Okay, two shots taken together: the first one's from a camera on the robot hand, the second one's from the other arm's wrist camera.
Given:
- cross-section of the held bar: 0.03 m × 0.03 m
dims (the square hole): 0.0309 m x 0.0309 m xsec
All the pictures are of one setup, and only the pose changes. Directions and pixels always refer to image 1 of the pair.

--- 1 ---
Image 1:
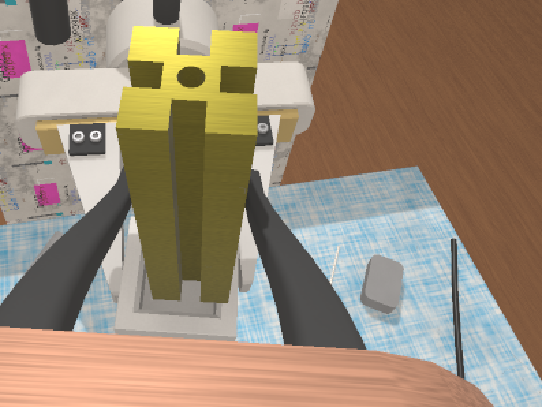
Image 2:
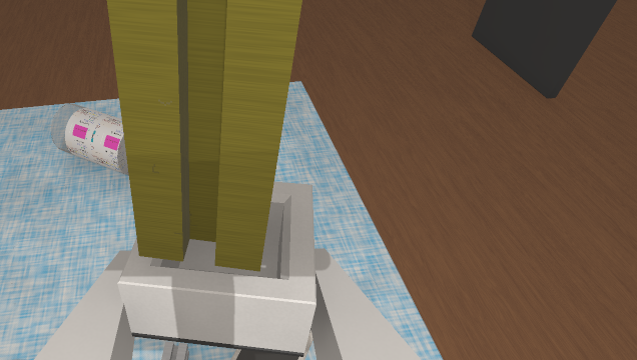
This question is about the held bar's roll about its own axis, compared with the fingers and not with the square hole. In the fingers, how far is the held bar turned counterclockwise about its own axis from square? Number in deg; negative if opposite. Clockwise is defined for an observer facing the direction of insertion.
0
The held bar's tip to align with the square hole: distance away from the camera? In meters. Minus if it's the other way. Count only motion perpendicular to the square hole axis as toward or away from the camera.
-0.0028
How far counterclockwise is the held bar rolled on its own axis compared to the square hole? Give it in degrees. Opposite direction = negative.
0
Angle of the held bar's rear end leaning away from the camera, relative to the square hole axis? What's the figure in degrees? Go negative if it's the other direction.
-1
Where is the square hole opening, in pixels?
(180, 272)

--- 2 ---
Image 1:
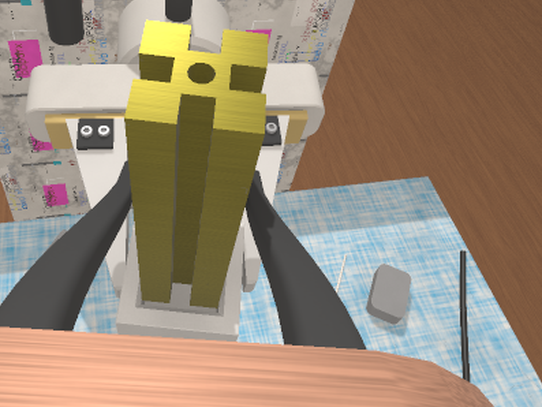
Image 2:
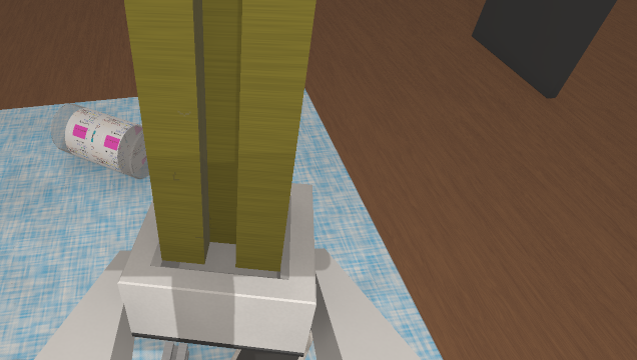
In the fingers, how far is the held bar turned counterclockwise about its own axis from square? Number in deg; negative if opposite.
-2
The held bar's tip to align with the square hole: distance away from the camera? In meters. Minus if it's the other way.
-0.0004
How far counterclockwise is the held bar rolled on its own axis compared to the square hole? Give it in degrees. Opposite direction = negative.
0
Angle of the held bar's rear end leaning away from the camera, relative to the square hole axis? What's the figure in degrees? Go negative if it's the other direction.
0
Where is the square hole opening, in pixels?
(184, 269)

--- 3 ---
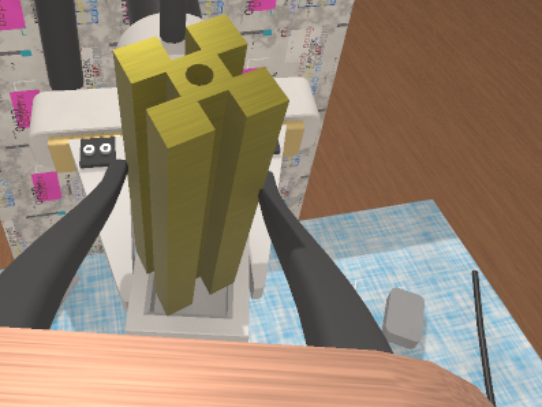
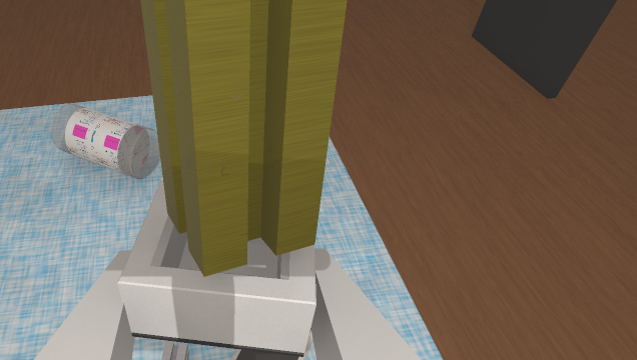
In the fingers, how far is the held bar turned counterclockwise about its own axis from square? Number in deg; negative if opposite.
30
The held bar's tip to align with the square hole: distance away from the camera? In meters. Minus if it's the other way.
-0.0028
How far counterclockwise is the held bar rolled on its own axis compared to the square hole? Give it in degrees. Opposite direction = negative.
30
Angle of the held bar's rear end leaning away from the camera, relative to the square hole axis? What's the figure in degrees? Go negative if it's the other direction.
-6
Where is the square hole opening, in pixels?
(191, 275)

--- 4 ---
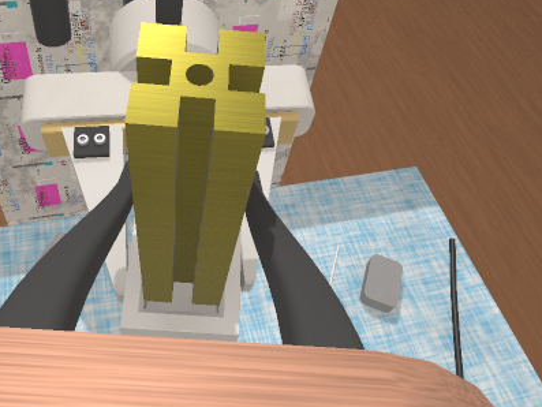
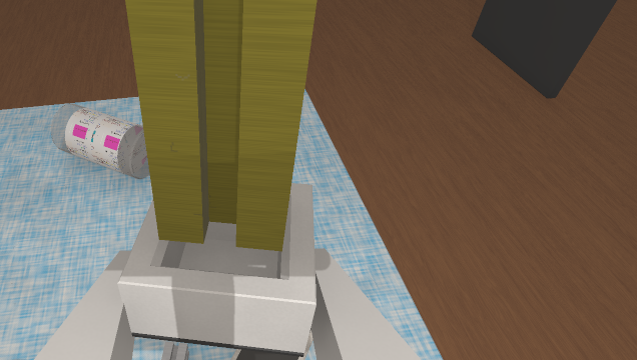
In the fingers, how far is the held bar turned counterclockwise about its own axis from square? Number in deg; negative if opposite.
0
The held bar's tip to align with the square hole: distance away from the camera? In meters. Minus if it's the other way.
0.0000
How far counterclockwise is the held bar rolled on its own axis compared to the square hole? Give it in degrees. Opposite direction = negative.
0
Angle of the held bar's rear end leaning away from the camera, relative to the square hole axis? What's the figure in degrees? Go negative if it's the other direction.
0
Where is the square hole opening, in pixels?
(184, 272)

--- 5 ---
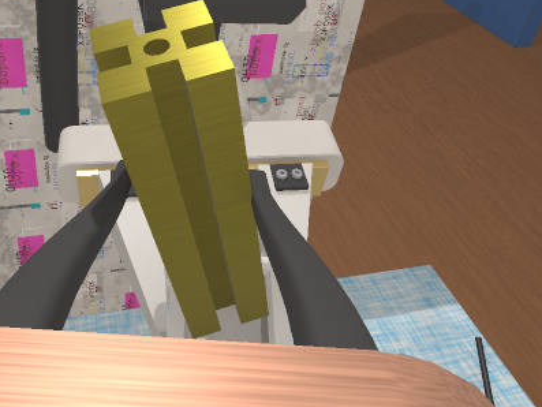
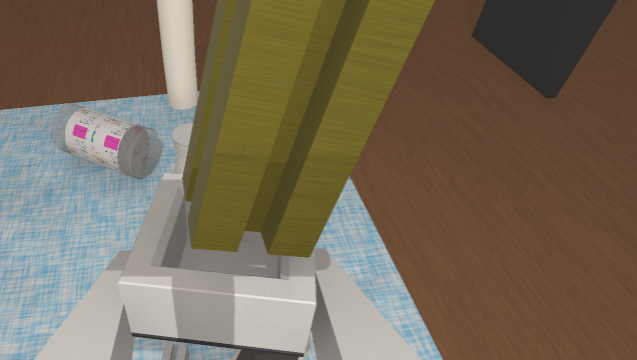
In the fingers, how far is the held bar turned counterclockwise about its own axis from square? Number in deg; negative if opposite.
16
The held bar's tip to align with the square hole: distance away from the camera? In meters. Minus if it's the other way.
-0.0004
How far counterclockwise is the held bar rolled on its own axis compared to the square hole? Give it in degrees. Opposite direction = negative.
16
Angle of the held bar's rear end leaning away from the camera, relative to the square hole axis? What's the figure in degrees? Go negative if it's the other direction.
-7
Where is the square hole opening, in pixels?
(229, 302)

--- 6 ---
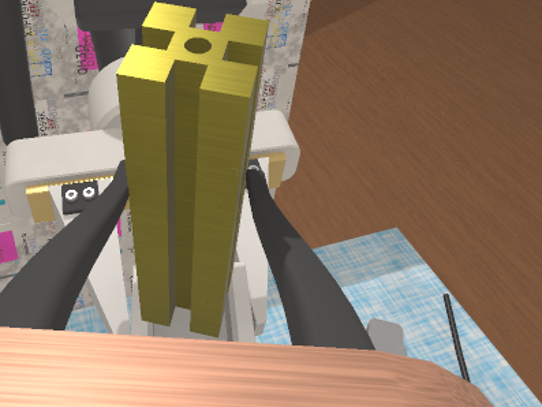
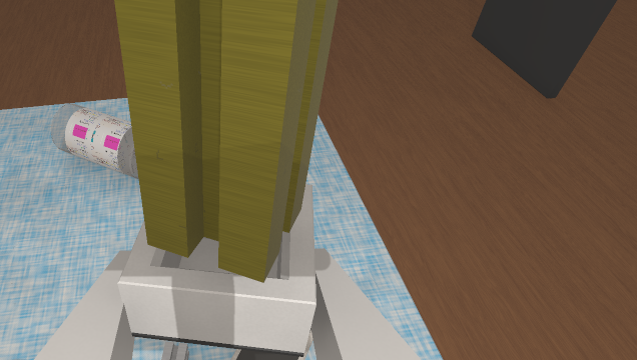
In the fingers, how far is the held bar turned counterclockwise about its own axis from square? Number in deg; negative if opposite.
-10
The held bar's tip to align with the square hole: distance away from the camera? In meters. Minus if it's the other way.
-0.0063
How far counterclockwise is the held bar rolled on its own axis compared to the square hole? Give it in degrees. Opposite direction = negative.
-16
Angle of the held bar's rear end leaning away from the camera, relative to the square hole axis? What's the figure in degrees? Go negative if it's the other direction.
-2
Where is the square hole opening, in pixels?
(192, 315)
